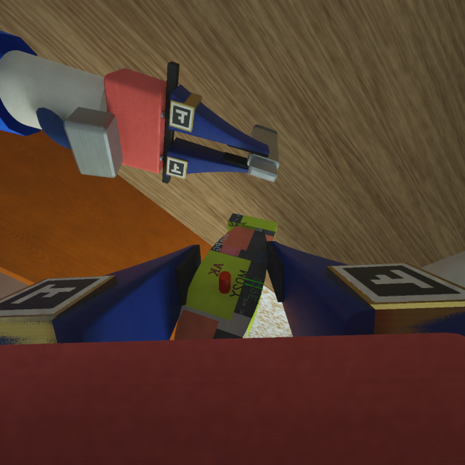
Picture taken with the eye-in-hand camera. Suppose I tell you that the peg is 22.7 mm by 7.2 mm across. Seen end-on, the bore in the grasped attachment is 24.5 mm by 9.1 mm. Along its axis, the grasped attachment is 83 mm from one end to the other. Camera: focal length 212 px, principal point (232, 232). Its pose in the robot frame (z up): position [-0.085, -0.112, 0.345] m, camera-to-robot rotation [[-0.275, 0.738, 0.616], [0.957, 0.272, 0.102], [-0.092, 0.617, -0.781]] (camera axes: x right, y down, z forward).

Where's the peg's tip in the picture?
(262, 175)
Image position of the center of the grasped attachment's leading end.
(253, 225)
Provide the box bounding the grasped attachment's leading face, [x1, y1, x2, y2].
[231, 212, 278, 237]
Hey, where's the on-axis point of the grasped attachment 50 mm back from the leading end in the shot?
(226, 292)
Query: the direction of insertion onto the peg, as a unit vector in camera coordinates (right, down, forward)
[0.13, -0.68, 0.73]
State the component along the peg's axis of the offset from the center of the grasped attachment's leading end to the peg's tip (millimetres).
55.6 mm
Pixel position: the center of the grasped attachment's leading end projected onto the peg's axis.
(260, 220)
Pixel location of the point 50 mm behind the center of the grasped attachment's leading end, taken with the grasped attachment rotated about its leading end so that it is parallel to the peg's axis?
(247, 299)
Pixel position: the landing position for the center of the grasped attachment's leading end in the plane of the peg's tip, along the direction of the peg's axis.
(257, 180)
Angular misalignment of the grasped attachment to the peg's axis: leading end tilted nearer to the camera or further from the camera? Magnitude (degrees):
further, 2.5°
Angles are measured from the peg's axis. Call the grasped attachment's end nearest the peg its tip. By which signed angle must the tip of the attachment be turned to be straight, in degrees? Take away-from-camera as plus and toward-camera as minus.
-2.5°
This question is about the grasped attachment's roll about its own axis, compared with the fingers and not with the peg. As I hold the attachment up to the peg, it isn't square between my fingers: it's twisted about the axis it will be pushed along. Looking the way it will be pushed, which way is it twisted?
Clockwise
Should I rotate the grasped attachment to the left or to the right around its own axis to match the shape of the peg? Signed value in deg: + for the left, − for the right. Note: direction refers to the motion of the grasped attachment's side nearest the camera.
-13.9
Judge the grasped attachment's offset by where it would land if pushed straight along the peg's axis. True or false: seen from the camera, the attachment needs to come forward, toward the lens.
True
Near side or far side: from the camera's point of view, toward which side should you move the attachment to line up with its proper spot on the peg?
Near side
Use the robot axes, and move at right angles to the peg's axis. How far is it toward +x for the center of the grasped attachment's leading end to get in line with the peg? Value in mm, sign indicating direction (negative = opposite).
-5.0
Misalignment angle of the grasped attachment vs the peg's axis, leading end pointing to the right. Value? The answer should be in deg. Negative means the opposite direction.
10.7
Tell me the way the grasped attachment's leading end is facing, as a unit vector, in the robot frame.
[-0.10, 0.20, -0.97]
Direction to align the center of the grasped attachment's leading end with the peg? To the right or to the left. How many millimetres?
right, 3.7 mm
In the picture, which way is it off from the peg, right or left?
left
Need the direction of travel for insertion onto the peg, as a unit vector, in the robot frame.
[-0.09, 0.01, -1.00]
